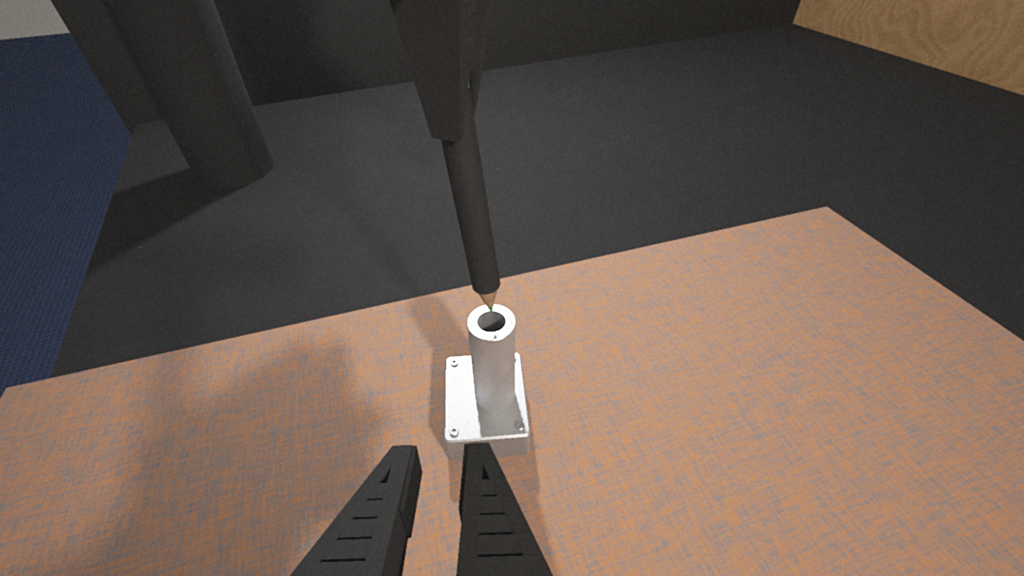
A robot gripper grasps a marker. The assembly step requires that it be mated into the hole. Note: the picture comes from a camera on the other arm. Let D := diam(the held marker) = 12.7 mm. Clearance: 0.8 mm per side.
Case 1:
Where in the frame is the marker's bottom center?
[491, 310]

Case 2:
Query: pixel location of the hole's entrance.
[491, 321]

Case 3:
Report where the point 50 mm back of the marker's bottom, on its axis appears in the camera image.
[474, 221]

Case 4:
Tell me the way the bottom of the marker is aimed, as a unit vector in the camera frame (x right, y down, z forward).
[0.10, 0.74, 0.66]

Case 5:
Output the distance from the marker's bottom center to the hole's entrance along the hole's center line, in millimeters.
7.6 mm

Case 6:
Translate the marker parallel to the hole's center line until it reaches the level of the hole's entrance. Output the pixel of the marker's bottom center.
[491, 321]

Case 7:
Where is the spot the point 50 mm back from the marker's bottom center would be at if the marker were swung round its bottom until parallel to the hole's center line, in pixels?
[487, 223]

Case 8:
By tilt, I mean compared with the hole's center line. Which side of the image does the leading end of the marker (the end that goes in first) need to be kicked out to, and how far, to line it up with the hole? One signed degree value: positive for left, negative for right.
6°

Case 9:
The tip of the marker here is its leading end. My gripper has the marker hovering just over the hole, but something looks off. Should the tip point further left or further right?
Further left.

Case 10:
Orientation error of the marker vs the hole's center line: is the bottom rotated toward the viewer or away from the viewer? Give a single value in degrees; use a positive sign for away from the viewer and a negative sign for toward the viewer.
-2

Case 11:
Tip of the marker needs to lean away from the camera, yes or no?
Yes

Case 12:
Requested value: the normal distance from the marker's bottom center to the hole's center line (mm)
0.2 mm
